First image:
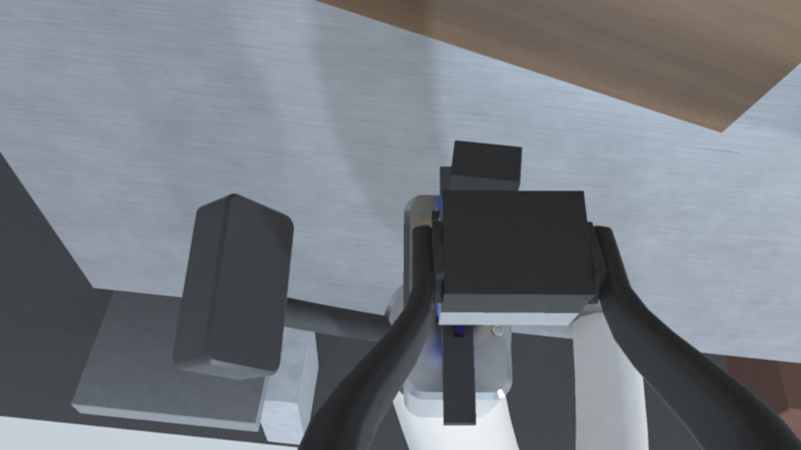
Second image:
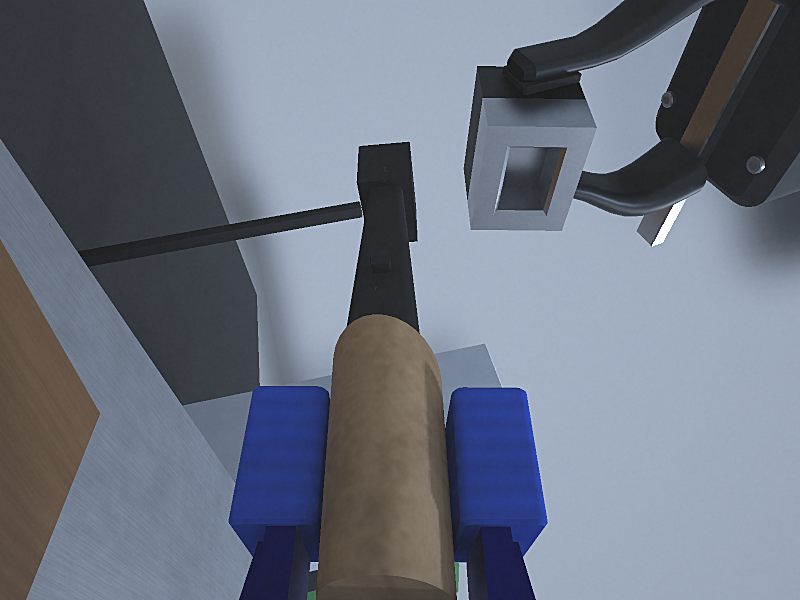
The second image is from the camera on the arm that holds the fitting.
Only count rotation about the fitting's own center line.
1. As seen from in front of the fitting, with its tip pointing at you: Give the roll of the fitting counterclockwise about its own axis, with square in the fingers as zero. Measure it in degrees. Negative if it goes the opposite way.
-7

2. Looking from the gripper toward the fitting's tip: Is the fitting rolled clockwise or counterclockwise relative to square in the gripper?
Counterclockwise

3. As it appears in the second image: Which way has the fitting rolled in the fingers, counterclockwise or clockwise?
Counterclockwise
